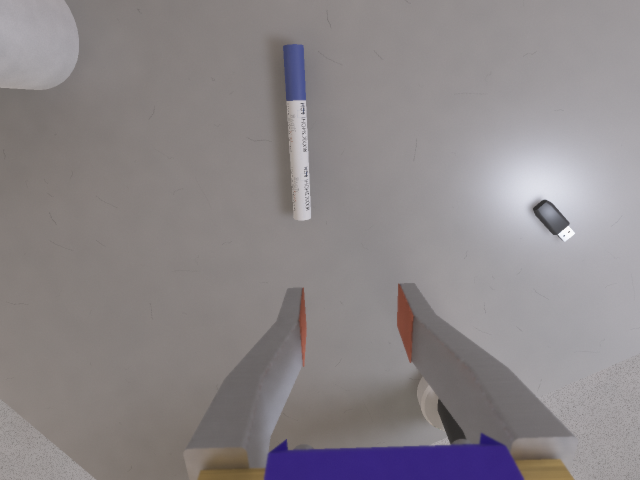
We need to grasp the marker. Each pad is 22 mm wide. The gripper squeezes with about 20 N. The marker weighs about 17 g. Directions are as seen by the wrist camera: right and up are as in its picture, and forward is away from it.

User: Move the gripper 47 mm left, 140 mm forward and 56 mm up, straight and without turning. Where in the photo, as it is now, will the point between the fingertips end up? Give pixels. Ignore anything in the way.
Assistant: (282, 211)

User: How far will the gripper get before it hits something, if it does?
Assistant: All the way
